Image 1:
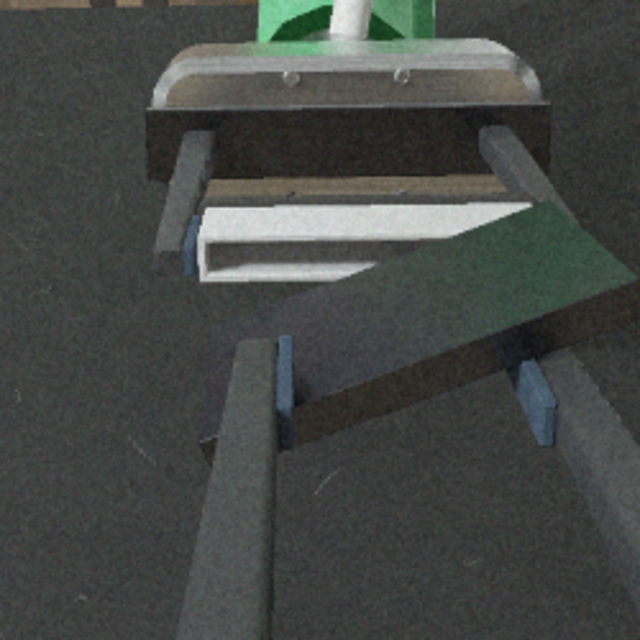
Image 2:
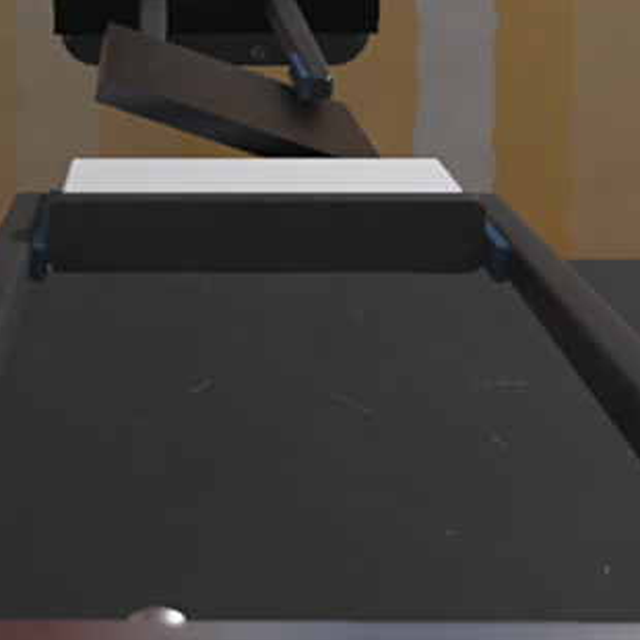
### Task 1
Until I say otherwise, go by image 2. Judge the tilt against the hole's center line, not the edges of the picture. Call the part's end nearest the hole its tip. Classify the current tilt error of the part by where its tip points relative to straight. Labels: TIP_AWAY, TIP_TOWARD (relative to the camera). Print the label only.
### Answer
TIP_AWAY

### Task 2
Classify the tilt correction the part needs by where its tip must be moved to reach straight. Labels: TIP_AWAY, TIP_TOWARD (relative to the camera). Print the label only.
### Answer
TIP_TOWARD

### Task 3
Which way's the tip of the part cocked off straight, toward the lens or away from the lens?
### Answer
Away

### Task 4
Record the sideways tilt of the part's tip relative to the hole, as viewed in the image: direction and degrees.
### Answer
Right, 2°

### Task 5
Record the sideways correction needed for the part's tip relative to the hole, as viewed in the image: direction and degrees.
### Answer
Left, 2°

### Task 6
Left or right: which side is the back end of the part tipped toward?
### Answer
Left

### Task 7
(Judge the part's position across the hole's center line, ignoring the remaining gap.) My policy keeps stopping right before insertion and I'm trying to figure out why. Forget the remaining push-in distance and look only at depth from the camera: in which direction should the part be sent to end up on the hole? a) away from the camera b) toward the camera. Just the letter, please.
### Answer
a
